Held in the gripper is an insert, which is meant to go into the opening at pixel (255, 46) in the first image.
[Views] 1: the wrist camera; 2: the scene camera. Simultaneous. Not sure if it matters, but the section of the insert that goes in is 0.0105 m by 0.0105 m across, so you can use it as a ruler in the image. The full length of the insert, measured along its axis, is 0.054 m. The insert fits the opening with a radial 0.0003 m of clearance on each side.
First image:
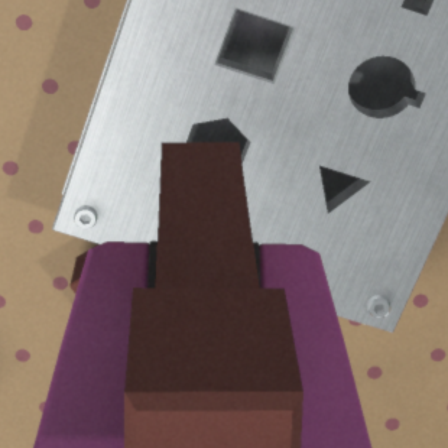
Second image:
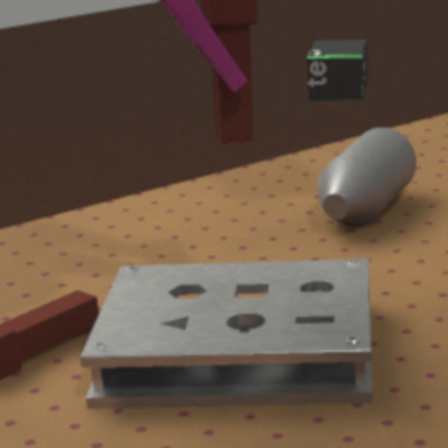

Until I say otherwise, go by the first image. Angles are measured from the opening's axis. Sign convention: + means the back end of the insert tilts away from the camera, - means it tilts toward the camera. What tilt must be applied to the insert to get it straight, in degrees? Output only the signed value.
+2
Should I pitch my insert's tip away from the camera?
No.
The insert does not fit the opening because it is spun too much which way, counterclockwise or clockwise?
counterclockwise
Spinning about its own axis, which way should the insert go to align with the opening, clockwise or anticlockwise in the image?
It should go clockwise.
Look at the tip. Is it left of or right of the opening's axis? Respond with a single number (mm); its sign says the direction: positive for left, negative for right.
10
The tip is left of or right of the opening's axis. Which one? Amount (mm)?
Left, 10 mm
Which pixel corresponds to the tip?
(199, 176)
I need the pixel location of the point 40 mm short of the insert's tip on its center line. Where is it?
(208, 365)
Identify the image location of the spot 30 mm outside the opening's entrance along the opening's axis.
(264, 114)
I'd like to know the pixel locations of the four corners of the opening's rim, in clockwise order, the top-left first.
(236, 10), (293, 28), (272, 81), (216, 63)
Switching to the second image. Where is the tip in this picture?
(234, 138)
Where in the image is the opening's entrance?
(252, 289)
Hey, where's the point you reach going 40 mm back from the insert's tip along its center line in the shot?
(229, 12)
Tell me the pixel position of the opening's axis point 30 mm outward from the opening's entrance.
(246, 205)
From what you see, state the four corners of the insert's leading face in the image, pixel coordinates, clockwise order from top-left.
(215, 135), (245, 132), (253, 141), (221, 144)
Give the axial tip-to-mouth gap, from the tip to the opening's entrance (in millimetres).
50 mm
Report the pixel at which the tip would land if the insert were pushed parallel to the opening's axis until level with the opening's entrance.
(244, 278)
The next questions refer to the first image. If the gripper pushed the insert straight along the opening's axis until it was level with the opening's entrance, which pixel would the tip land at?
(201, 46)
